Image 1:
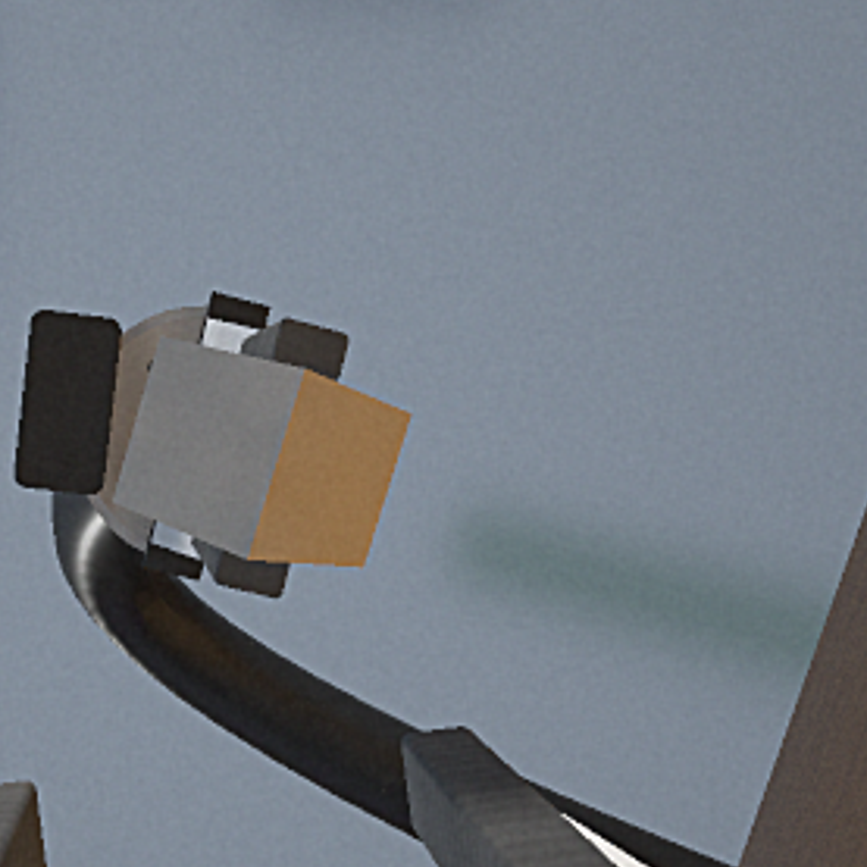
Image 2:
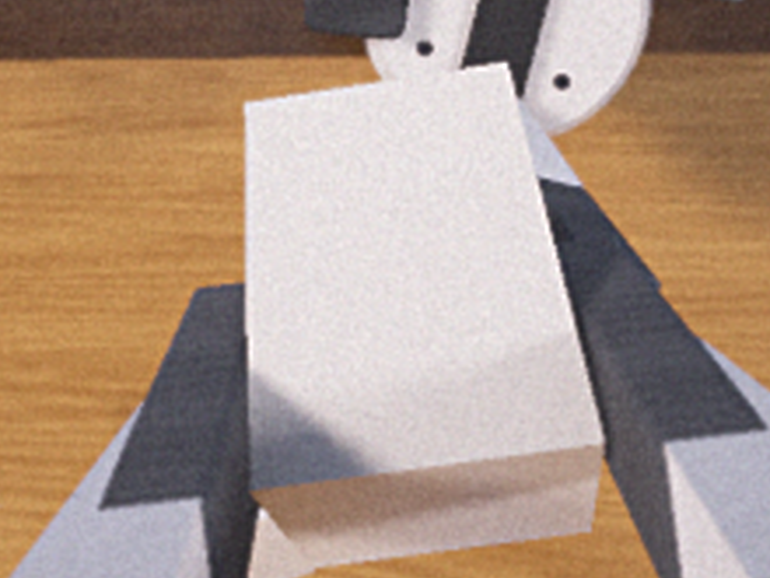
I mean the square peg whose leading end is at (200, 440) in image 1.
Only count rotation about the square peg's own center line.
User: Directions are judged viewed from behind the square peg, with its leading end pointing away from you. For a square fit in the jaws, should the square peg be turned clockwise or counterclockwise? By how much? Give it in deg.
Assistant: 2.5° clockwise
